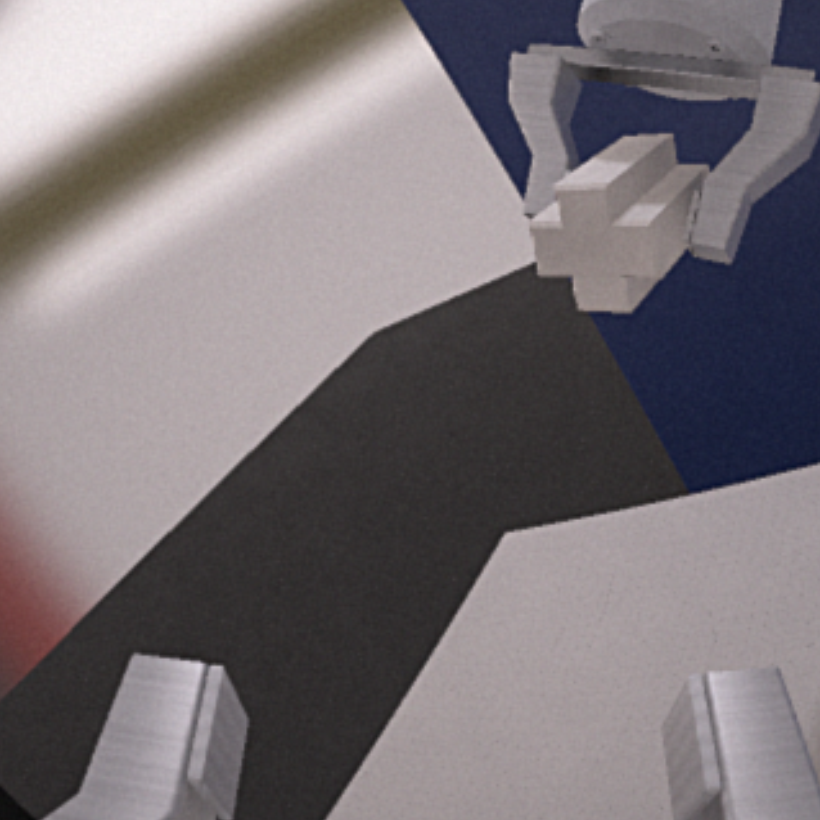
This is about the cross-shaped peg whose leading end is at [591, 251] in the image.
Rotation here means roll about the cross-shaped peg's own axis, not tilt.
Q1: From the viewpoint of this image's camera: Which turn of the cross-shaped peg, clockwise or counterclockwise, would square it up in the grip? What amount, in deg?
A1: clockwise, 11°
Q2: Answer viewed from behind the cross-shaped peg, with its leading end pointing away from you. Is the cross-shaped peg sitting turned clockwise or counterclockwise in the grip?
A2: clockwise
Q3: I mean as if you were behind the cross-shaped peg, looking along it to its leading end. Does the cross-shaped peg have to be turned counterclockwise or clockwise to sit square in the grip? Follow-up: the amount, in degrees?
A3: counterclockwise, 11°
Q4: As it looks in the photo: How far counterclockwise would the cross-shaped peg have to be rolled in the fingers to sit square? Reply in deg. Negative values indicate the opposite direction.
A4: -11
